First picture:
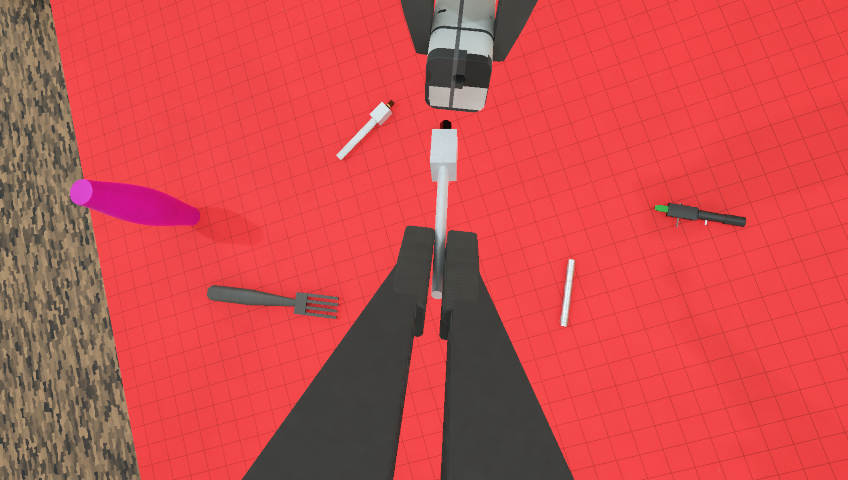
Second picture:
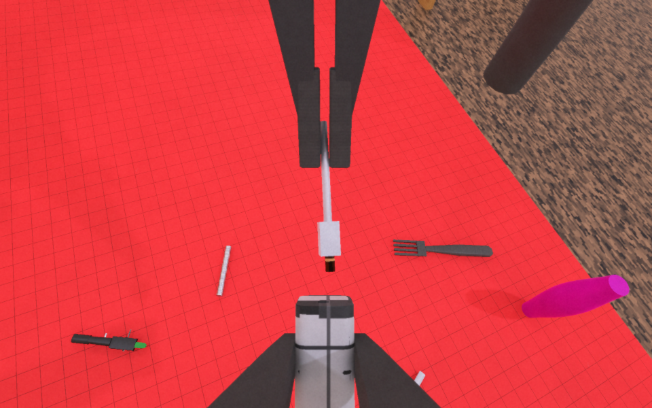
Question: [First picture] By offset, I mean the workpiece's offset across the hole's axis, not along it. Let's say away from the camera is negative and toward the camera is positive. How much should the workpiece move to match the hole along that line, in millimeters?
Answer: +11.5 mm
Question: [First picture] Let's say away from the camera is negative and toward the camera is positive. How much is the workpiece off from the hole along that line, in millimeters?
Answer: -11.5 mm
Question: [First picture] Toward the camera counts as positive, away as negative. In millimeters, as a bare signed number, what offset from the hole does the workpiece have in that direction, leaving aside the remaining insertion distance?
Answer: -11.5
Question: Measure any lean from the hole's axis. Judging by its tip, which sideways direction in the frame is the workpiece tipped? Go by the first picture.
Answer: Left
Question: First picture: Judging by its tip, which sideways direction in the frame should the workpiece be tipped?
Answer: Right
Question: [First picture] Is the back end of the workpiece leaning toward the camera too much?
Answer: Yes
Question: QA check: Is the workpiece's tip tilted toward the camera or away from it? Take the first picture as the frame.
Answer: The tip is tilted 2° away from the camera.
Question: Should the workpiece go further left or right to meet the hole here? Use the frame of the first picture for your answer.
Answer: right
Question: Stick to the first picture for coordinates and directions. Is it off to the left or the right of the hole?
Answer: left
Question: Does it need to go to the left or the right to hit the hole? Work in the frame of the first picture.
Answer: right
